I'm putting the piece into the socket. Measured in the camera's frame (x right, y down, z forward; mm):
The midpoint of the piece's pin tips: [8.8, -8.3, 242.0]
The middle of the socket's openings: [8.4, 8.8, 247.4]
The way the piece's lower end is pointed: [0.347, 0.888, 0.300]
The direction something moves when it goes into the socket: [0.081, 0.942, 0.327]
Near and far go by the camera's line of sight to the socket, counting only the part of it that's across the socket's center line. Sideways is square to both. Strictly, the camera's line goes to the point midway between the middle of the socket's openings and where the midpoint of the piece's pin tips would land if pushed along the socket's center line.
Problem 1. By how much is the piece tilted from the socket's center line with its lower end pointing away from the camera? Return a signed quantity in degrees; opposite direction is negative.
0
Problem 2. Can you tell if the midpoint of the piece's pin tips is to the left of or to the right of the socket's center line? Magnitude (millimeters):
Right, 1.9 mm
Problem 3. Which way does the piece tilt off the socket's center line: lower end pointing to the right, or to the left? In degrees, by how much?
Right, 16°
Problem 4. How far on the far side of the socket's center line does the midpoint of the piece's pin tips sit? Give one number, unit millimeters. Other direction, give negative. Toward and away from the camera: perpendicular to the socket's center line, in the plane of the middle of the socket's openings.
0.5
